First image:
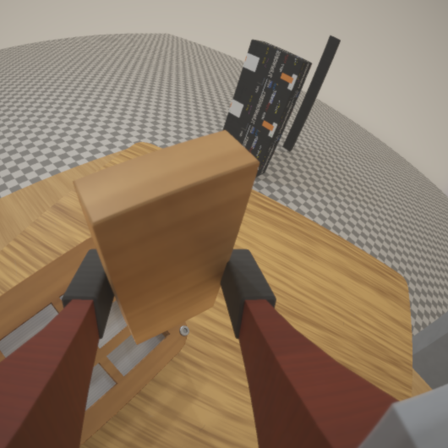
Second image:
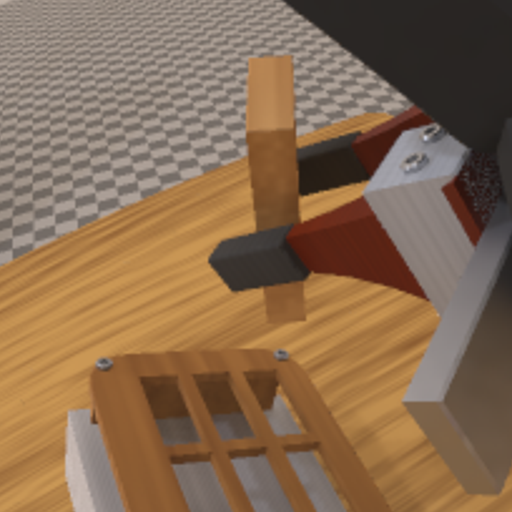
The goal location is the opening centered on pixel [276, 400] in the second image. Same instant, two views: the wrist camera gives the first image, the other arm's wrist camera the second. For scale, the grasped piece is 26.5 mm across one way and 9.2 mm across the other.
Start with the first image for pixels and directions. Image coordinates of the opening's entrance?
(139, 345)
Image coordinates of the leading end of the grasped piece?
(169, 313)
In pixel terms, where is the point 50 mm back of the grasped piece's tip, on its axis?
(169, 207)
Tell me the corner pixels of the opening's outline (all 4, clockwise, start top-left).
(106, 356), (154, 314), (170, 334), (124, 377)
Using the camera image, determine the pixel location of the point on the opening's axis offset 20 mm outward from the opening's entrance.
(158, 338)
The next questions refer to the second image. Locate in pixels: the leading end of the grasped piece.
(285, 282)
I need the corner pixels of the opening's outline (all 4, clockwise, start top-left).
(241, 371), (277, 369), (314, 432), (275, 435)
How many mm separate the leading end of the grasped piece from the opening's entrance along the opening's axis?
38.5 mm
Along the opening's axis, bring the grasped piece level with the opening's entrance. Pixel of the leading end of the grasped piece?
(254, 400)
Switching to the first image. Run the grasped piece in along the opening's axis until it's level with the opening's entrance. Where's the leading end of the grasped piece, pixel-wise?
(130, 332)
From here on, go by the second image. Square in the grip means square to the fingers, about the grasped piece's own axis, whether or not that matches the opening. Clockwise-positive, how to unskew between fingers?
+27.8°
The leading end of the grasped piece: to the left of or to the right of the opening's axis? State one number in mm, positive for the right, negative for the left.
-6.0
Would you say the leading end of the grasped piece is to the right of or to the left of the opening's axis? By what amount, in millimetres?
left, 6.0 mm
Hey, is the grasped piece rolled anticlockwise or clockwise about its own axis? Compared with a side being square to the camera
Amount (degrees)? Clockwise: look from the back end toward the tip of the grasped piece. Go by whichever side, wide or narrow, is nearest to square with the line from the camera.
clockwise, 2.4°
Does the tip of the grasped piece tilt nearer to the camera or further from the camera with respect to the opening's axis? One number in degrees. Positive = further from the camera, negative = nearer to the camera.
22.5
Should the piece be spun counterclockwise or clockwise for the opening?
Counterclockwise
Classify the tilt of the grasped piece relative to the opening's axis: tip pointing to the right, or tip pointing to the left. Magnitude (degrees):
right, 12.7°
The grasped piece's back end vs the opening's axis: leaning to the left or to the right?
left
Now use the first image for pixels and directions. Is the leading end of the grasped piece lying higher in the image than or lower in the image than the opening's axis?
higher
